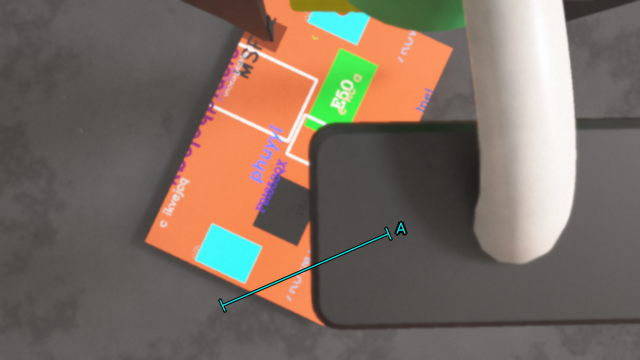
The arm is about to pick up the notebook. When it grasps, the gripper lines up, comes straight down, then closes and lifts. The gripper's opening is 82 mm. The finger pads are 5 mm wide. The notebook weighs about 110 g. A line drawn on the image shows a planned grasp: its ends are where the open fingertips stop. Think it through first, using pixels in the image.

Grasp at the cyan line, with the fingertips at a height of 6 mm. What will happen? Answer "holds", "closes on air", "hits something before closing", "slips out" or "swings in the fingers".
Open fingertips: [222, 305] and [388, 233]
Way in: clear.
The fingers overlap it by 5 mm from their tips.
They meet a corner or a slope.
That's too steep for friction to hold.
Answer: slips out
